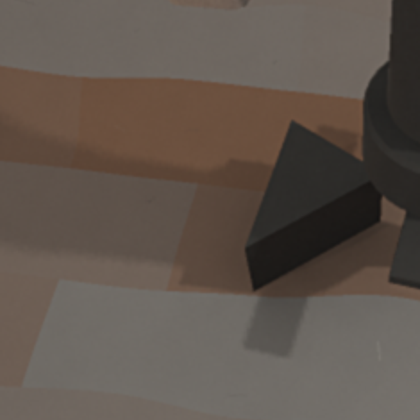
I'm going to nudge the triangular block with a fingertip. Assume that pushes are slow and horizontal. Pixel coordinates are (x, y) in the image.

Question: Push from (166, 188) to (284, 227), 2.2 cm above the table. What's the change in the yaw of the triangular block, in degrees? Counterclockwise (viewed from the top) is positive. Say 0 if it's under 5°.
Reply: 15
